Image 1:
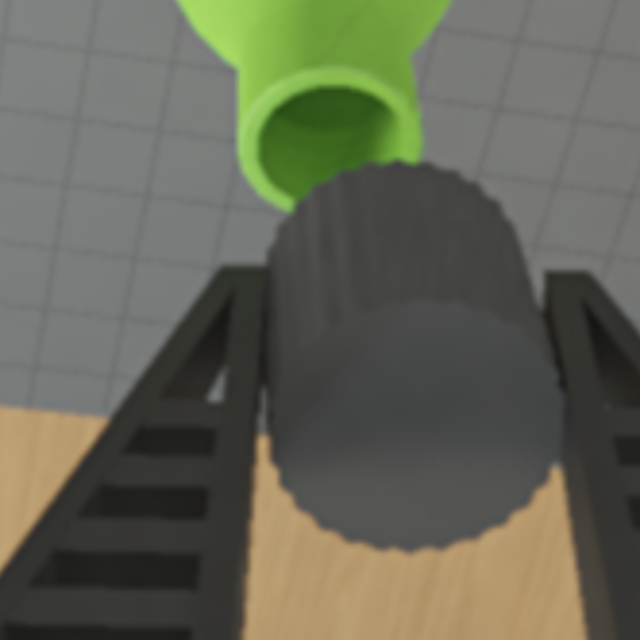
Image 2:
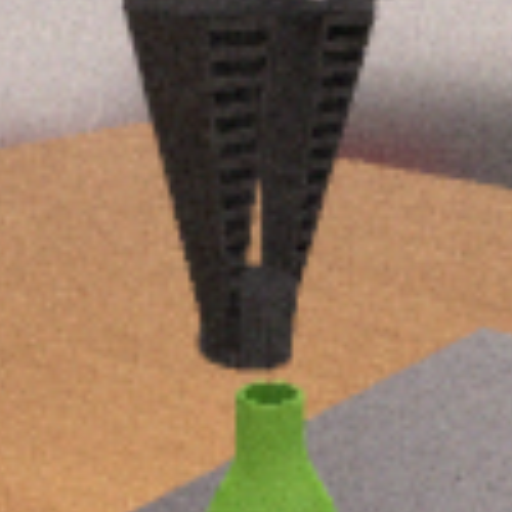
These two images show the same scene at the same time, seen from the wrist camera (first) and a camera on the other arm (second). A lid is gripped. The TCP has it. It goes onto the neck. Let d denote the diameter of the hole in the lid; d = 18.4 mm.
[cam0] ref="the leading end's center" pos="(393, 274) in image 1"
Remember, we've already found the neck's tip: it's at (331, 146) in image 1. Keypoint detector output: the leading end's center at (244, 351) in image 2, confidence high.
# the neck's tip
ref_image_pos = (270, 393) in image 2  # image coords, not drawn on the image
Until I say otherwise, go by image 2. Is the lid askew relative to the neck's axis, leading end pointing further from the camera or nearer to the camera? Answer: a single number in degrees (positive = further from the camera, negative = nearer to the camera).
4
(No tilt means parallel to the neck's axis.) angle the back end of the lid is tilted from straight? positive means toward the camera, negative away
+4°
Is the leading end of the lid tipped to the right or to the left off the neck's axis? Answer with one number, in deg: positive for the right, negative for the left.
-7
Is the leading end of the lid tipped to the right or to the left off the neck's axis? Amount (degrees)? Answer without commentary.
Left, 7 degrees
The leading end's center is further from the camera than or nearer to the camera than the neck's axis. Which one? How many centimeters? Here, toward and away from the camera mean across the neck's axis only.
Nearer, 0.21 cm
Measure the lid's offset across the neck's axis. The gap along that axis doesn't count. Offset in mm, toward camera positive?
2.1 mm
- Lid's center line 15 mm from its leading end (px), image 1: (412, 397)
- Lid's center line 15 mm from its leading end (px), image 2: (250, 293)
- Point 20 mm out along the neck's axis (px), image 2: (269, 315)
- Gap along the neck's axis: 1.16 cm
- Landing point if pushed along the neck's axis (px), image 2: (245, 396)
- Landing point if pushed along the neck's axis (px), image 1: (382, 183)
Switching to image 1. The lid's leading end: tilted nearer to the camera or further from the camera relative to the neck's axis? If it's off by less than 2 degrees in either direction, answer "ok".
Further
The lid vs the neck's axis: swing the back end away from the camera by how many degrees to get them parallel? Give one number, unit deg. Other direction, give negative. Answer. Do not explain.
7
